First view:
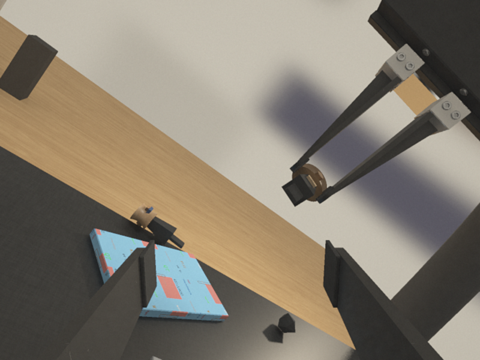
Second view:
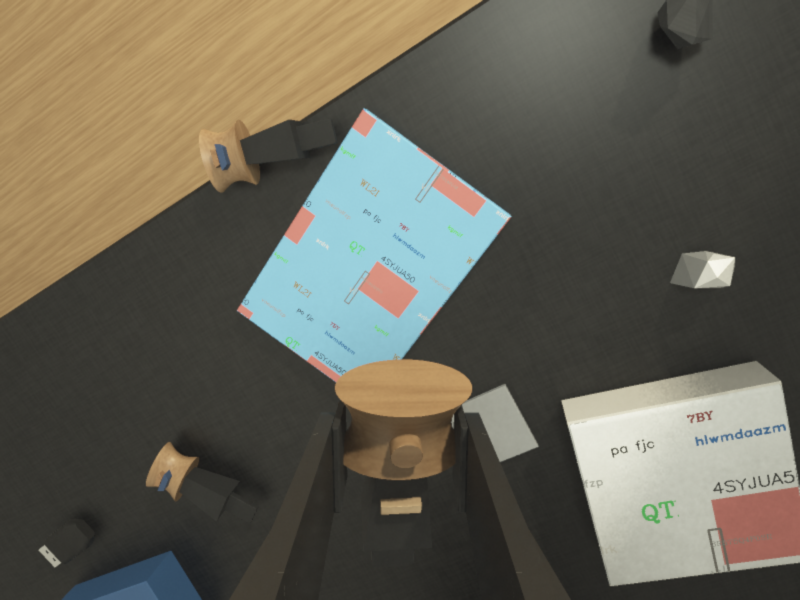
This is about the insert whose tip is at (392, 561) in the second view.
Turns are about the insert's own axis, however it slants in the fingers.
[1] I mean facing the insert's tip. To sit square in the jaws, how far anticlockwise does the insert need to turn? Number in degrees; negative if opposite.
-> 6
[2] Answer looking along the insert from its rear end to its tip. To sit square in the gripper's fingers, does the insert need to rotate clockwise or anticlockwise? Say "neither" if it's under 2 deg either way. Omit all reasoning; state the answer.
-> Clockwise
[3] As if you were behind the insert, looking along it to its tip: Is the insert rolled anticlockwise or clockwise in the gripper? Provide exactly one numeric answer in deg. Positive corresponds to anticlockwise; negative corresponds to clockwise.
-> 6
